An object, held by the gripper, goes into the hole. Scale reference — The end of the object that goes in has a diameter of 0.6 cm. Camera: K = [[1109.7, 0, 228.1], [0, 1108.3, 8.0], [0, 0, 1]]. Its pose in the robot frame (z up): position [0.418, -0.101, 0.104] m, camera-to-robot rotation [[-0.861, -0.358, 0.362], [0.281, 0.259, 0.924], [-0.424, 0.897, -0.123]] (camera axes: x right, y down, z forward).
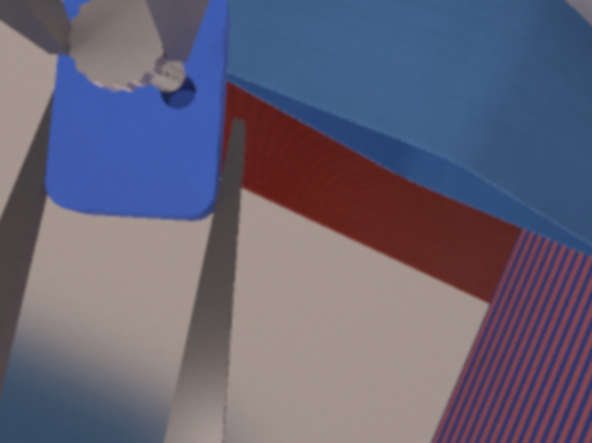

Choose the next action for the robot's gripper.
Tilt the object's tail end 8.8° right, pivoting on its tip. Shift the object 0.7 mm right and 1.0 mm toward the bottom of the picture. Then slide it straight in.

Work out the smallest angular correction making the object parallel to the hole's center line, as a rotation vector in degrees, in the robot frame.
[4, 0, -8]

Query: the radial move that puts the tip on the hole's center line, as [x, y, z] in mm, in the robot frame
[-1.0, 0.2, 0.6]

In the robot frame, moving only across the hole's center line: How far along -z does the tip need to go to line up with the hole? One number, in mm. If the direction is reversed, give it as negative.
-0.6

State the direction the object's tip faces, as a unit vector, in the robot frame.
[0.11, 0.99, 0.01]

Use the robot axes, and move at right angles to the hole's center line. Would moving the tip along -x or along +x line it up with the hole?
-x
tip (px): (168, 74)
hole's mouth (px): (178, 91)
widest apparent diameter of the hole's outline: 36 px
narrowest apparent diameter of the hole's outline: 35 px
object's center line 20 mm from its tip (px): (138, 52)
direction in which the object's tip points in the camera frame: [0.18, 0.22, 0.96]
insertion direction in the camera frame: [0.03, 0.22, 0.97]

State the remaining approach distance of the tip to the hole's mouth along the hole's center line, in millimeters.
Can't tell exactly when looking along the axis: roughly 0 to 20 mm. A look from the side would help.
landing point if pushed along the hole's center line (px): (174, 85)
